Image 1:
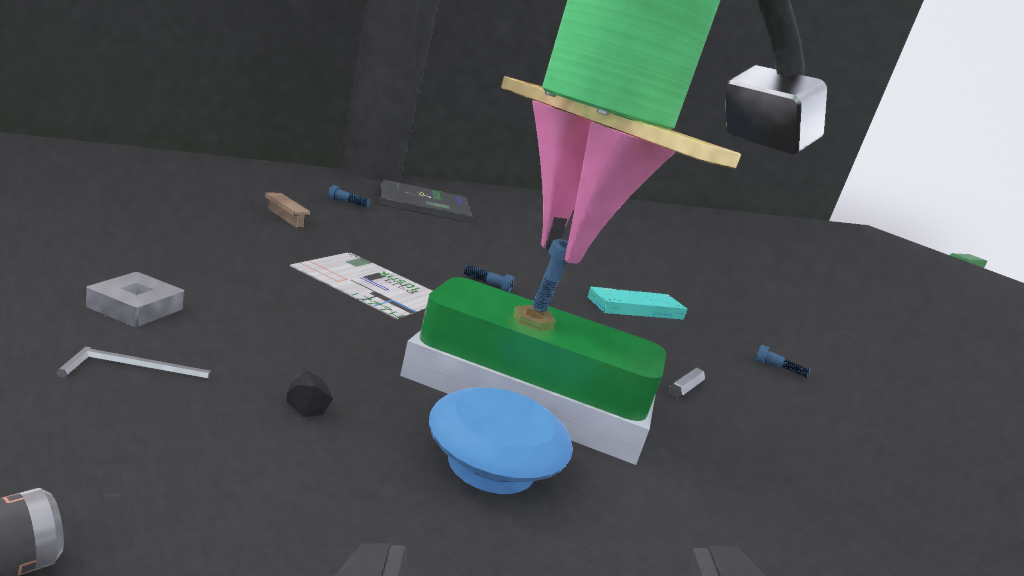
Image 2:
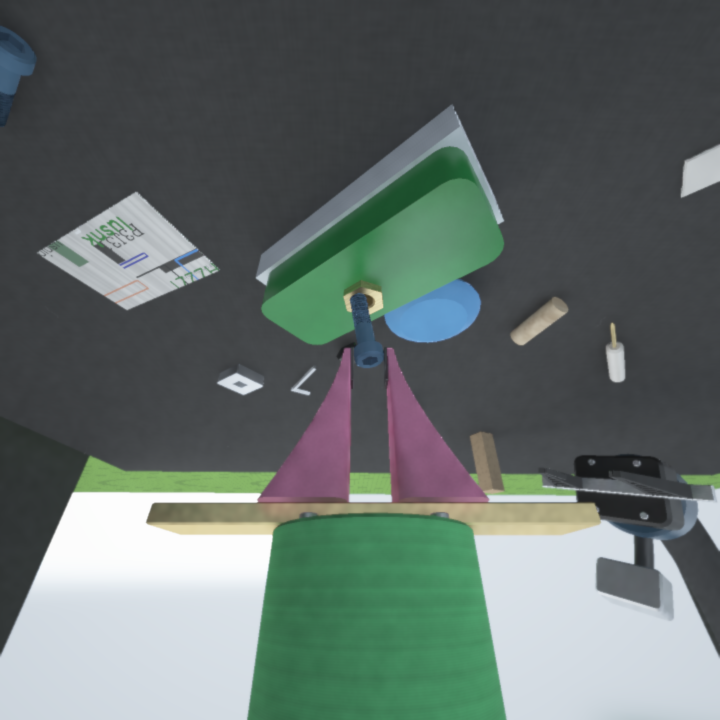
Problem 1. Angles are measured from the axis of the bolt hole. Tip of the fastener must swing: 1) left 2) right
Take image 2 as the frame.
2
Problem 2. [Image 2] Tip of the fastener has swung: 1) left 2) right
1
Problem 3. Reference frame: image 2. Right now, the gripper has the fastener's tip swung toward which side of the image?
Left
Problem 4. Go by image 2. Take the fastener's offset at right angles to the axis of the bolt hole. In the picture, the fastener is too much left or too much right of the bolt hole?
Too much left
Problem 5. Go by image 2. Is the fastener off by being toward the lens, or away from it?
Toward the lens, 4.2 mm.
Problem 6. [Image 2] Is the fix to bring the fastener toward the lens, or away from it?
Away from the lens, 4.2 mm.
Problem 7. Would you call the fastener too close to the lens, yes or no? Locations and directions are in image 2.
Yes
